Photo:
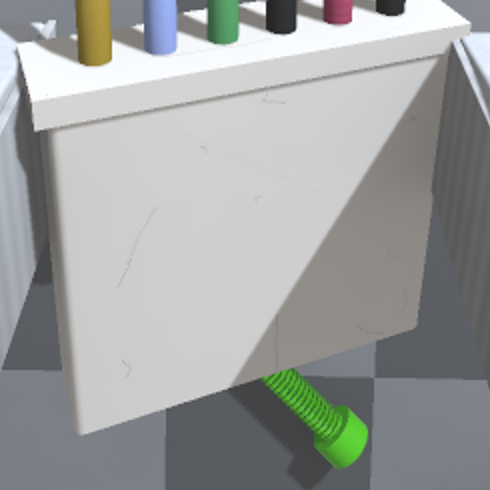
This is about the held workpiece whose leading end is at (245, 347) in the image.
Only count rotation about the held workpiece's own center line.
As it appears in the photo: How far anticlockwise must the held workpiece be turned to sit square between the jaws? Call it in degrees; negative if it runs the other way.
-22

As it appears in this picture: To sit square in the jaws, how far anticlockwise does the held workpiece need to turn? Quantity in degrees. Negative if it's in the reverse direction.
-22

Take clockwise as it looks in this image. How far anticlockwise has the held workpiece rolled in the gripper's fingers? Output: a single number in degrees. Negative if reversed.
22
